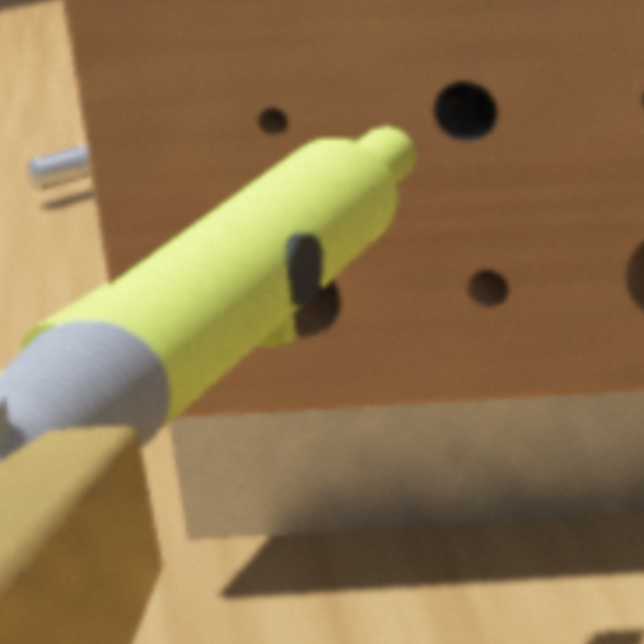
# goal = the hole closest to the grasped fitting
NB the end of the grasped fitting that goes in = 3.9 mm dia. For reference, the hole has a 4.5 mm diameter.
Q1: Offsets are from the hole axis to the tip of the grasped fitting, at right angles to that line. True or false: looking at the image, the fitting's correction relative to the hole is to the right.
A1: True
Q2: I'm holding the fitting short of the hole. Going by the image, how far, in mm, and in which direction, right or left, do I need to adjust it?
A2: 2.5 mm, right
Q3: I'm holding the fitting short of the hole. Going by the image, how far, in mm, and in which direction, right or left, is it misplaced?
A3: 2.5 mm, left
